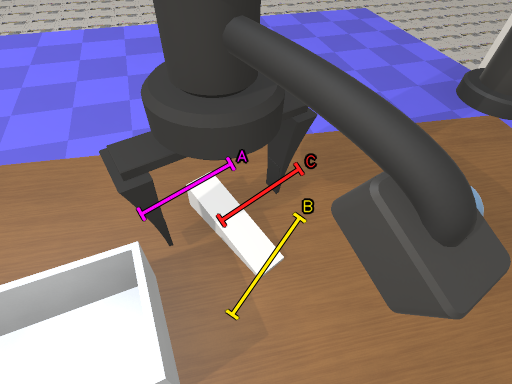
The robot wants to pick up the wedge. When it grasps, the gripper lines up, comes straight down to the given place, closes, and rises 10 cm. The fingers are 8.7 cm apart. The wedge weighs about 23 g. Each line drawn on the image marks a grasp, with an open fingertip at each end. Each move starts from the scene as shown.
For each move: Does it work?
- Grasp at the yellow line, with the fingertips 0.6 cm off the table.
No.
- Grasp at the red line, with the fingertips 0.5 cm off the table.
No.
